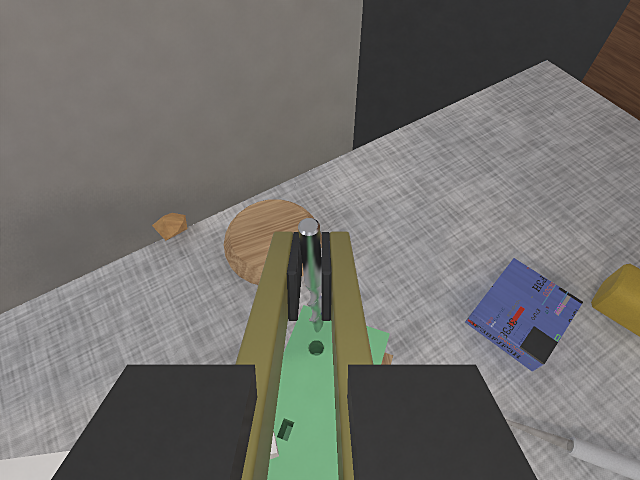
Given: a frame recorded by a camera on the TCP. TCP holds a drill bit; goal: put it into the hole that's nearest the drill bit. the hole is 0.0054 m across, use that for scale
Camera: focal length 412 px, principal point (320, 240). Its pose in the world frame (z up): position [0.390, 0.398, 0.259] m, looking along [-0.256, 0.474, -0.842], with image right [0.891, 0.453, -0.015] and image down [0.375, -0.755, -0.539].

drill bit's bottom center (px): (316, 325)
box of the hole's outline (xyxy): [308, 340, 323, 355]
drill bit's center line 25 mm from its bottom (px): (314, 294)
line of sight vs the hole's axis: 18.0 degrees
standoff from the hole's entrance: 8.3 mm
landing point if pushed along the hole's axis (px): (317, 334)
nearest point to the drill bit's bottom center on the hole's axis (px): (315, 339)
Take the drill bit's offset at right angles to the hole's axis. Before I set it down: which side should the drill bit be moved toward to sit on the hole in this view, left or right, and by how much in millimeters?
Left, 0.7 millimeters
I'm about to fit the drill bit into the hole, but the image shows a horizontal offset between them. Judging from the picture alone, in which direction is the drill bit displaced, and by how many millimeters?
Right, 0.7 mm.
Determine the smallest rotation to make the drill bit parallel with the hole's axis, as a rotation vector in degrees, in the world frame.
[0, 1, 0]
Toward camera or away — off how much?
4.8 mm away from the camera.
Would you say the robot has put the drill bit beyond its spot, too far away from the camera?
Yes
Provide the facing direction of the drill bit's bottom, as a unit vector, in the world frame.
[0.01, -0.01, -1.00]
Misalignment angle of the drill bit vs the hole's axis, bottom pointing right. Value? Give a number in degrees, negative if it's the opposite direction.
0.4
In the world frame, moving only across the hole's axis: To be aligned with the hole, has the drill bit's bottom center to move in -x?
no
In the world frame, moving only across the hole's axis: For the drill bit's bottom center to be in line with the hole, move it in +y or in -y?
-y
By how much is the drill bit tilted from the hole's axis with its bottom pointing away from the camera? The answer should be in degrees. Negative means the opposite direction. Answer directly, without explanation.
-0.7
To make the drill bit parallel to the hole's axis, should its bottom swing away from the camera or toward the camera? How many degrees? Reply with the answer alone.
0.7 degrees away
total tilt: 0.8 degrees
